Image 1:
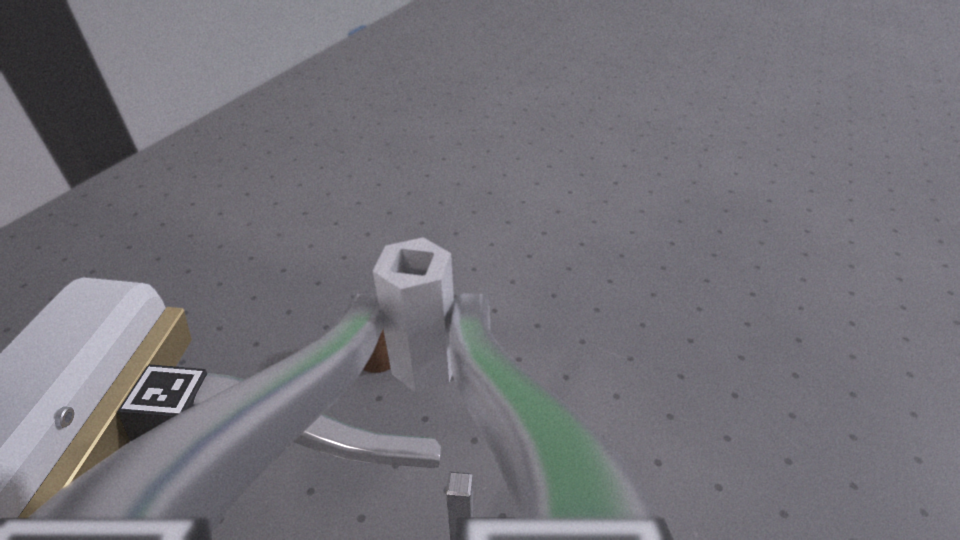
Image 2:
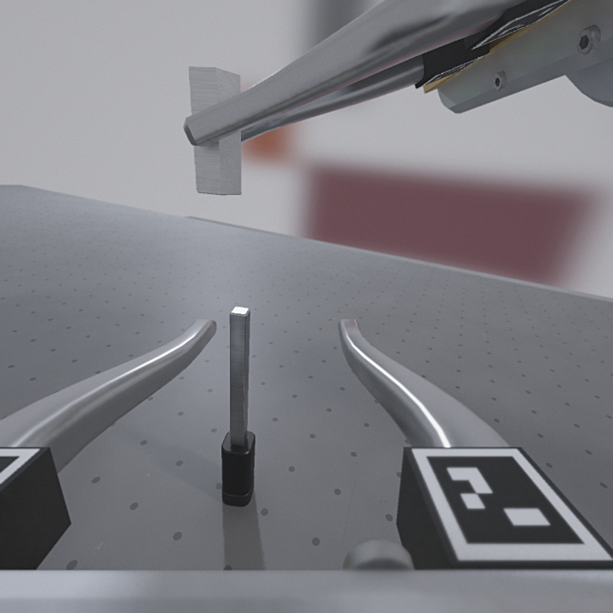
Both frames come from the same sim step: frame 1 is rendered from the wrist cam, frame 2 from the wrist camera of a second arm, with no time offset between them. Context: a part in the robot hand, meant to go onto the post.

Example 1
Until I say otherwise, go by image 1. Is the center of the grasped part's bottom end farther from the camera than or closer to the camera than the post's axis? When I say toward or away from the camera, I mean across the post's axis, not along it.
farther
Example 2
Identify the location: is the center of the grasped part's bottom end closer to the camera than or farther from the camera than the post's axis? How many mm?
farther, 6 mm
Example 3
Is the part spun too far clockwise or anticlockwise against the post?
clockwise
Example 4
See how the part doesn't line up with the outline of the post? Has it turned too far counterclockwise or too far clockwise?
clockwise
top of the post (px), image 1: (459, 482)
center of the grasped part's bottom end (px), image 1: (425, 366)
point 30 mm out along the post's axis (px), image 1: (455, 419)
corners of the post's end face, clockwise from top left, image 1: (450, 472), (470, 473), (468, 493), (447, 491)
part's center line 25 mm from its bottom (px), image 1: (414, 281)
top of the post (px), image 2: (240, 310)
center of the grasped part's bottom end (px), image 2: (218, 192)
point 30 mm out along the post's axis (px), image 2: (241, 230)
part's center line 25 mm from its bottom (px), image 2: (215, 96)
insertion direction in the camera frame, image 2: [-0.10, 0.91, 0.39]
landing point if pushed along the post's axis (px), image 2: (220, 316)
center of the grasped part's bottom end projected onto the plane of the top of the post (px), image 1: (435, 462)
